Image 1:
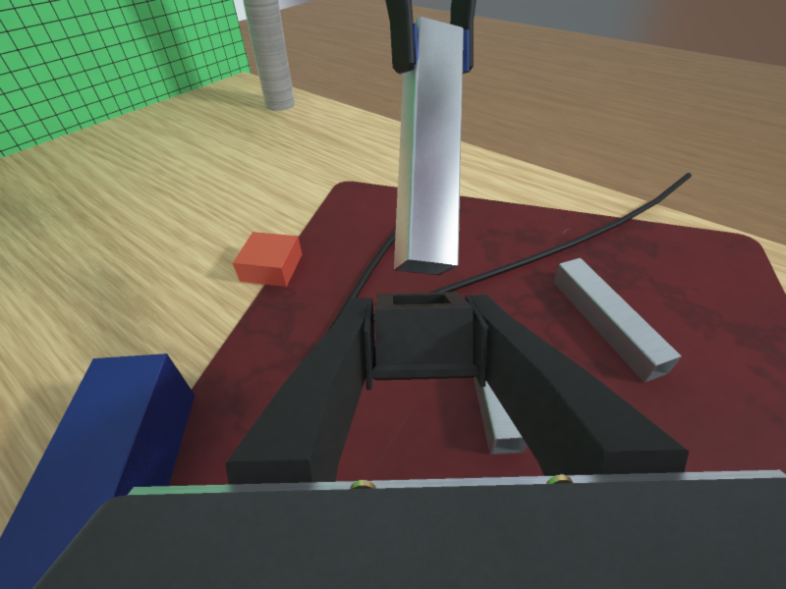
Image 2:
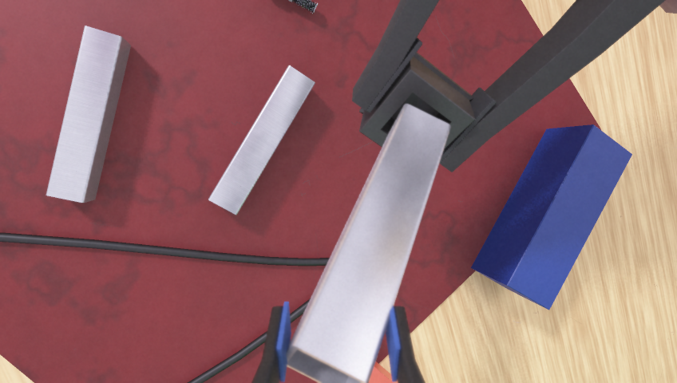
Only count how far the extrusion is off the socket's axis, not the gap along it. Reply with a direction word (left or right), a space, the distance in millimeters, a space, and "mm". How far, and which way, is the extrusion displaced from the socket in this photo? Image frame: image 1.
right 2 mm

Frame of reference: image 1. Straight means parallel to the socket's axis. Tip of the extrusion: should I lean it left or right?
Right.

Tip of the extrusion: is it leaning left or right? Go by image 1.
Left.

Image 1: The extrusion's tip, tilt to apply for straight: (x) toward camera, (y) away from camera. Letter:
y

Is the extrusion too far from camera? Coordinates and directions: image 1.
No

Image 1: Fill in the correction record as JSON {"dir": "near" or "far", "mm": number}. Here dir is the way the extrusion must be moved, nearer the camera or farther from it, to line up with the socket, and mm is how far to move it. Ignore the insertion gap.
{"dir": "far", "mm": 3}
